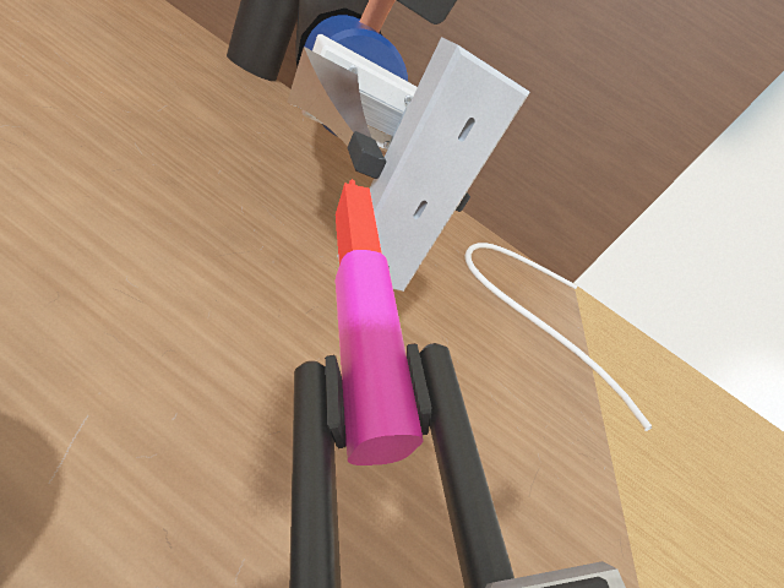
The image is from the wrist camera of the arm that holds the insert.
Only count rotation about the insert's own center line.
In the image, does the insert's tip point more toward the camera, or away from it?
Away
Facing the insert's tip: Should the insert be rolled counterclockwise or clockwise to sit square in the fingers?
Clockwise
